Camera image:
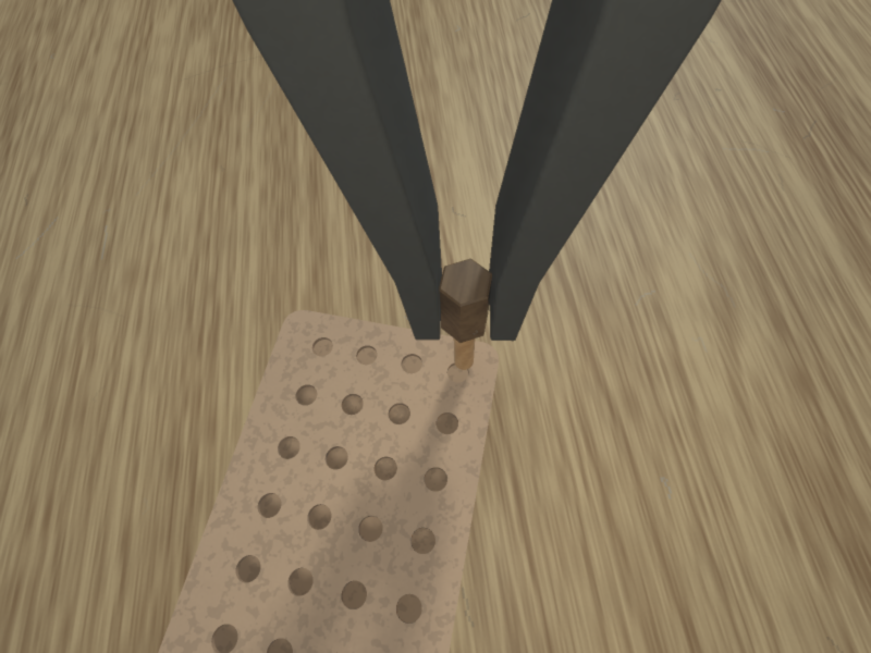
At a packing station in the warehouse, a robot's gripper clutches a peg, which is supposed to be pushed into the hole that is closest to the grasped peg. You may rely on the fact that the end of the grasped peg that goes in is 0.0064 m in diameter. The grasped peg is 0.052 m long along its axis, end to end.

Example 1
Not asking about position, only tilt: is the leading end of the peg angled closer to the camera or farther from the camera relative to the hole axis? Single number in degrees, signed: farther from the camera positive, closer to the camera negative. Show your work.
If it were straight, the peg would be seen about 22° from end-on
It's seen about 22° from end-on
Its rear end leans 22 - 22 = 0°
Answer: 0

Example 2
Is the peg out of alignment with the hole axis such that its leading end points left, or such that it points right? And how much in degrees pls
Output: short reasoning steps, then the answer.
Leading end at (463, 361)
50 mm back along its center line: (465, 286)
If it were straight, that would be at (467, 285)
The difference has a component of 2.2 px left
At about 4.09 px/mm, that's 2.2 / 4.09 = 0.5 mm
Its rear end leans asin(0.5 / 50) = 1° that way, so its leading end points right
Answer: 1° right

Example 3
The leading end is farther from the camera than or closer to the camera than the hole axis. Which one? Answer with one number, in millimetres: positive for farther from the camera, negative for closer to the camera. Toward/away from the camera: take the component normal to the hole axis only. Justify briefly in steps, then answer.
Leading end at (463, 361), hole at (457, 372)
Gap along the axis ≈ 1.7 mm
Pushed straight in, it lands at (463, 363)
Its miss has a component of 8.9 px farther from the camera
Scale that way ≈ 2.8 px/mm
Offset = 8.9 / 2.8 = 3.2 mm
Answer: +3.2

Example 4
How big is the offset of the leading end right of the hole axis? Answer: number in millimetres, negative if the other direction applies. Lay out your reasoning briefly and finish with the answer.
Leading end at (463, 361), hole at (457, 372)
Gap along the axis ≈ 1.7 mm
Pushed straight in, it lands at (463, 363)
Its miss has a component of 5.6 px right
Scale that way ≈ 2.99 px/mm
Offset = 5.6 / 2.99 = 1.9 mm
Answer: +1.9

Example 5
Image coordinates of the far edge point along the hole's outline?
(458, 362)

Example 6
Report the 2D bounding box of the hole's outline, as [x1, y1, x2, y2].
[447, 362, 468, 382]

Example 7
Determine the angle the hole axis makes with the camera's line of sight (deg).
21

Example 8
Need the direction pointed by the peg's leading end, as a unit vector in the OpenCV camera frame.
[0.04, 0.43, 0.90]

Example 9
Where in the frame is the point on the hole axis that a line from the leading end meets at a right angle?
(457, 370)
